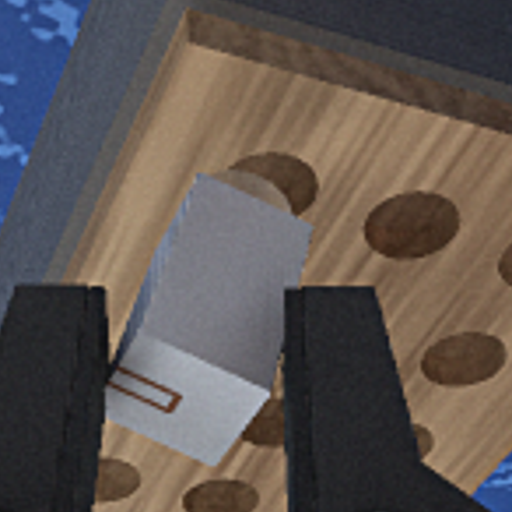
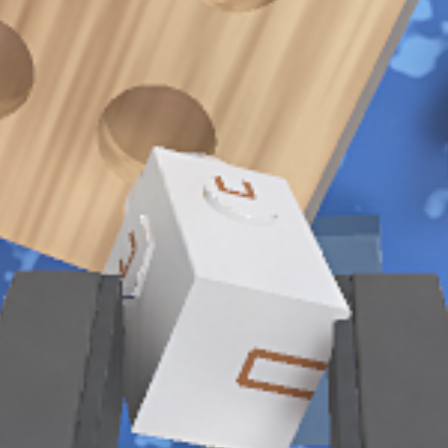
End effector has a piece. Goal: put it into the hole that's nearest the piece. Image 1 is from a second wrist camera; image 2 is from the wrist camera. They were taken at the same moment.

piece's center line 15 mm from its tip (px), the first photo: (212, 299)
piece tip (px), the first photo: (242, 207)
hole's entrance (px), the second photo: (156, 139)
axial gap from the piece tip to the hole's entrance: 7.1 mm
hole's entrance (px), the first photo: (268, 189)
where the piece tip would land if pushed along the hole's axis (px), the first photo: (239, 168)
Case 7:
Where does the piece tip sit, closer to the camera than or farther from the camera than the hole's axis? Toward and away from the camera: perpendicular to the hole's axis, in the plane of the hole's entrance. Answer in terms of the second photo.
farther
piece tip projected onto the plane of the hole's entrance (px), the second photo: (191, 173)
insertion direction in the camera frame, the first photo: [-0.05, -0.63, 0.77]
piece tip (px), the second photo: (184, 204)
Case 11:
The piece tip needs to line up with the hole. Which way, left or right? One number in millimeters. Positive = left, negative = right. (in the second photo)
+4.8
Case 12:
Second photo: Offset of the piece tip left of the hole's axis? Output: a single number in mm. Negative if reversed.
-4.8
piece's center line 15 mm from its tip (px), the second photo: (210, 281)
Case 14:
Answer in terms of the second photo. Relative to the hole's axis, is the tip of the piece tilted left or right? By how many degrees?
16 degrees left
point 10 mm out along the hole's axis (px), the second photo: (142, 182)
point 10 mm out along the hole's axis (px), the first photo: (274, 247)
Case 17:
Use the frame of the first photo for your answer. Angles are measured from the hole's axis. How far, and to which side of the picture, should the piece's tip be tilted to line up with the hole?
16° to the left
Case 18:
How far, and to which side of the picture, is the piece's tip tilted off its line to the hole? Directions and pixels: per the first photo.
16° to the right
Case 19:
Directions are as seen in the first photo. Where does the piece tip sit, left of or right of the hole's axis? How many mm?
3.5 mm left
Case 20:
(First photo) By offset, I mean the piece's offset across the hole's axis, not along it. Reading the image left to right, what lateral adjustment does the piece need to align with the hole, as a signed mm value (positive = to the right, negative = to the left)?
+3.5 mm
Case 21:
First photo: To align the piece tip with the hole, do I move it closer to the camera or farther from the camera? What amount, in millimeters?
4.4 mm farther
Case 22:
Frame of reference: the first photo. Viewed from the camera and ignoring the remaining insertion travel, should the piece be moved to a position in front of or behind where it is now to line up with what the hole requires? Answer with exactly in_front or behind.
behind
